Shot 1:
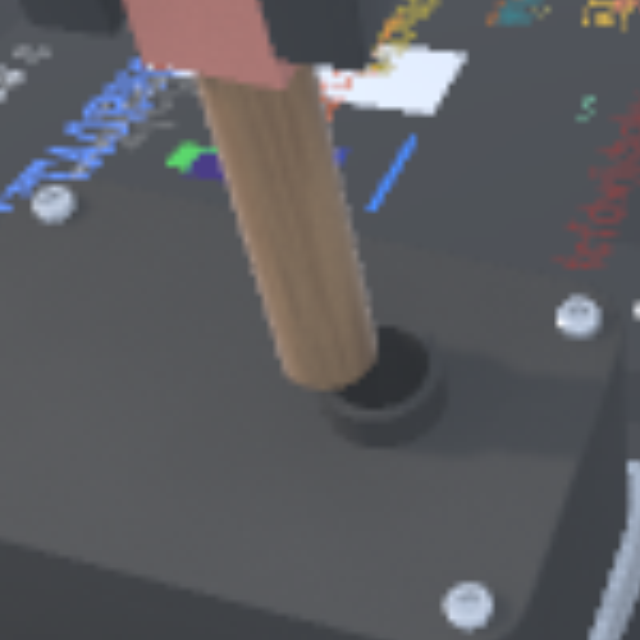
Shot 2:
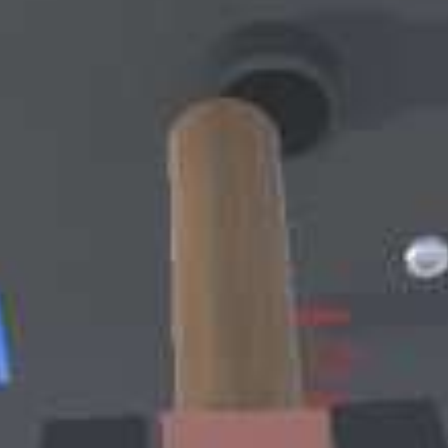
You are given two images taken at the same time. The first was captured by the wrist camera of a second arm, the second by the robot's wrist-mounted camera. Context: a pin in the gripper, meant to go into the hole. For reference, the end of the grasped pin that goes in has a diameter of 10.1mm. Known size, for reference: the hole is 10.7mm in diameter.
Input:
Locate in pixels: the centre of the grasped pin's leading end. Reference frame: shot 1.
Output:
[329, 350]

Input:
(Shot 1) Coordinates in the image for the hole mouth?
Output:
[378, 366]

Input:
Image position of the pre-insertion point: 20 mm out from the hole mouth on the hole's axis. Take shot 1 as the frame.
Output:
[345, 240]

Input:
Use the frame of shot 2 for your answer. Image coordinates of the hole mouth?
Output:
[272, 115]

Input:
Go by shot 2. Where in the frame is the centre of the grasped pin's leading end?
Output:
[223, 143]

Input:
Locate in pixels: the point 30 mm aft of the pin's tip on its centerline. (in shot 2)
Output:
[236, 364]

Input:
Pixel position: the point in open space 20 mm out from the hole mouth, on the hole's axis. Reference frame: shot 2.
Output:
[285, 260]

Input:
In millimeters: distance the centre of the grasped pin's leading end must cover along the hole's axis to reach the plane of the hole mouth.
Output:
2.7 mm

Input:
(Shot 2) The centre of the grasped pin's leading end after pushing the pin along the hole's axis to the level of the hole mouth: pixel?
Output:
[222, 125]

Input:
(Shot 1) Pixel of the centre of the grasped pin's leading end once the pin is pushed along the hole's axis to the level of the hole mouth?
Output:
[333, 365]

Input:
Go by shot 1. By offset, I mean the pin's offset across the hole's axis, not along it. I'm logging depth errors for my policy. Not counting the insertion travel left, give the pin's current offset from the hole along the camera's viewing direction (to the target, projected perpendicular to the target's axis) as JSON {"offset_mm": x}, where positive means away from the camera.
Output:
{"offset_mm": 1.6}

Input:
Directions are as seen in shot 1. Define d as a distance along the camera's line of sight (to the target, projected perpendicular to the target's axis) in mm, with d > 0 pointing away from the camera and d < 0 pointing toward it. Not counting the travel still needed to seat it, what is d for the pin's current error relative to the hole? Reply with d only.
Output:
1.6

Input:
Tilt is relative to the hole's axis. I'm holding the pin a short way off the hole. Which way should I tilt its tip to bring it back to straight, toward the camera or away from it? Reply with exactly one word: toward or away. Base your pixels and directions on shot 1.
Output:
away

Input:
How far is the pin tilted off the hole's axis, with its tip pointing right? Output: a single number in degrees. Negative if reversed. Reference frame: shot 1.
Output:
-1
